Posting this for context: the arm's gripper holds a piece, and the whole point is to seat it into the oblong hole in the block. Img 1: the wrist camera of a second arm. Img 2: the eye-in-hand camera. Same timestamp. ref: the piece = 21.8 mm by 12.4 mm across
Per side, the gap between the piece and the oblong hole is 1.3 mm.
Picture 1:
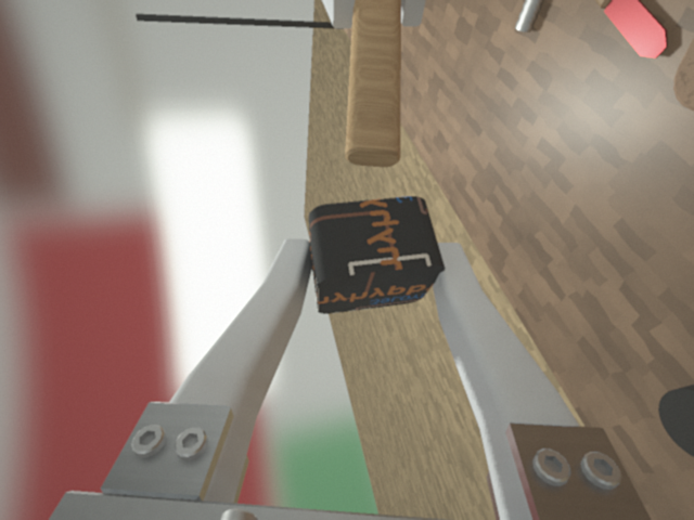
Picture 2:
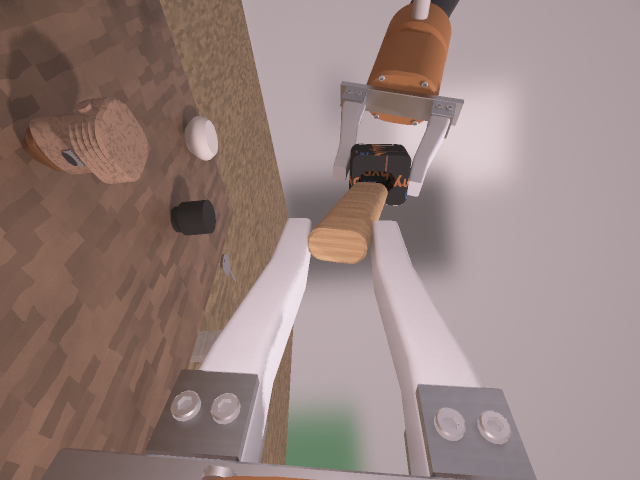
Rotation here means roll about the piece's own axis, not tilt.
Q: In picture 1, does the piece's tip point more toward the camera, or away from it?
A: toward
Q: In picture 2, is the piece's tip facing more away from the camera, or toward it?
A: away
